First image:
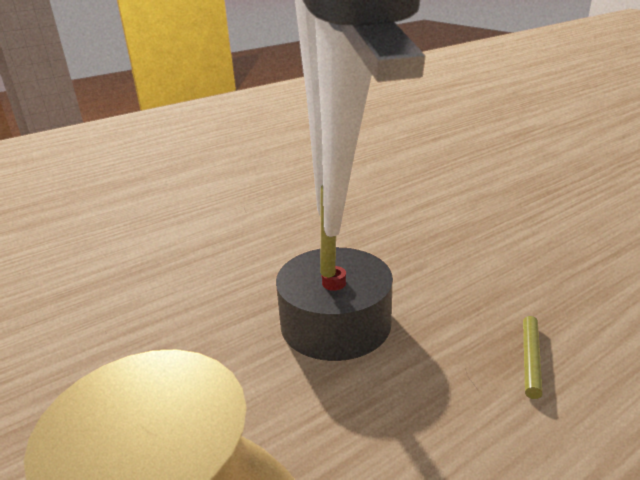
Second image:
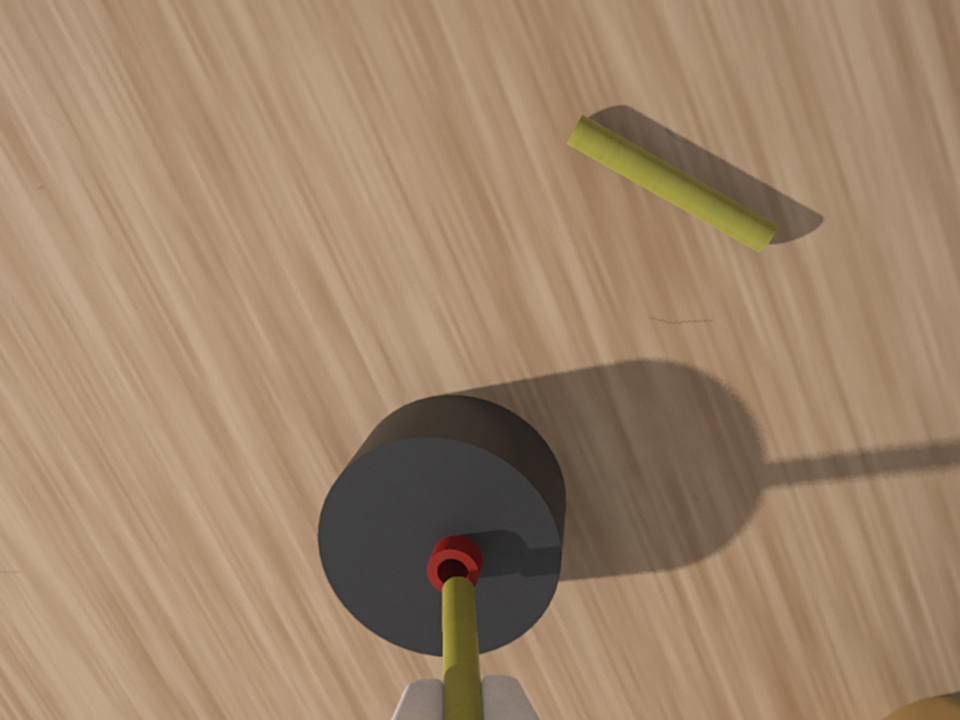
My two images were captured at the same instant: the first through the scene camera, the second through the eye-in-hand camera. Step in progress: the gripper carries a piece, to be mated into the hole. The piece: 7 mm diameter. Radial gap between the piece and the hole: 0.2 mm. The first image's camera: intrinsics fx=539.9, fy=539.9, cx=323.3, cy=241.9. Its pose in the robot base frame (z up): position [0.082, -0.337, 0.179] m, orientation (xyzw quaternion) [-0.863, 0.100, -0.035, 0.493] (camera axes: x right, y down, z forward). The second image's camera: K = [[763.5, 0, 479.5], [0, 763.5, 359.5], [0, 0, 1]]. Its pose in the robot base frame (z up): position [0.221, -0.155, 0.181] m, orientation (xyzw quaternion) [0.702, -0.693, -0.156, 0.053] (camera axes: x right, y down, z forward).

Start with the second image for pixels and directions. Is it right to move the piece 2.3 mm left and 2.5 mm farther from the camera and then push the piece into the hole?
No. That move goes the wrong way. Swing the piece's back end 11° left and 3° farther from the camera, pivoting on its tip. Shift the piece 2.3 mm left and 2.5 mm closer to the camera. Then push it straight in.
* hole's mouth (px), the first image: (333, 272)
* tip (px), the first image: (328, 272)
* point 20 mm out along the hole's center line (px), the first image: (332, 236)
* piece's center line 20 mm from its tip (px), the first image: (328, 240)
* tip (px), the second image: (458, 590)
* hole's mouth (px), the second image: (452, 572)
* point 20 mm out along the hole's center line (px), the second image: (434, 628)
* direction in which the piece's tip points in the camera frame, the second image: [-0.05, -0.29, 0.96]
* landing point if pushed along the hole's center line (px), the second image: (459, 585)
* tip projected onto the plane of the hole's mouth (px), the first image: (328, 275)
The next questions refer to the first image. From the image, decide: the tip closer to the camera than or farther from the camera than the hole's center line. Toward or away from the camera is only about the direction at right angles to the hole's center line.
closer
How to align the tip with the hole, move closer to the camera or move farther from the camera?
farther
